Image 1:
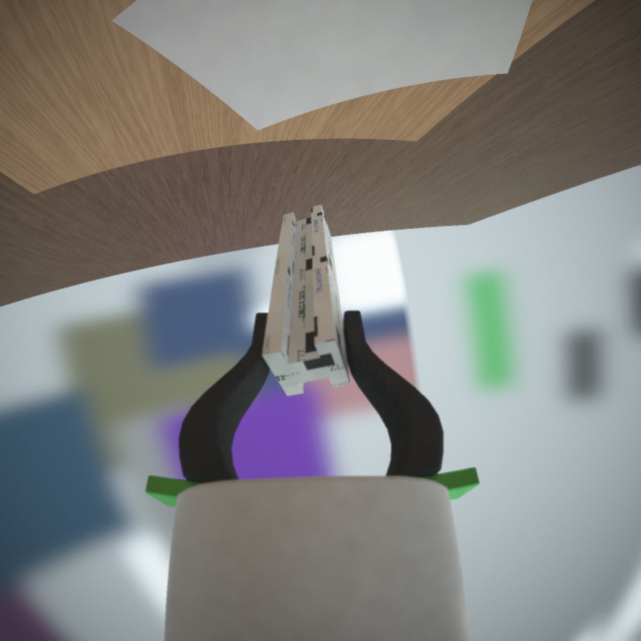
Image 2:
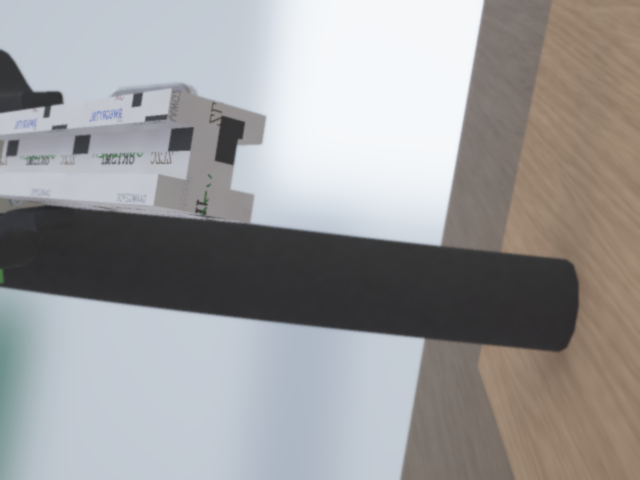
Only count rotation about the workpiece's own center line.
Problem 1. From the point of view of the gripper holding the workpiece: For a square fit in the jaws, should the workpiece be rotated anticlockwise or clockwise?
Clockwise
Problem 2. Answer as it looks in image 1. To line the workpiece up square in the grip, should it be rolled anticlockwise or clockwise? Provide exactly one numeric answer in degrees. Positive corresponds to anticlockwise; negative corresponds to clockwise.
-15.9
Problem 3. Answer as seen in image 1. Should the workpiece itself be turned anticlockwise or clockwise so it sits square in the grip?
Clockwise
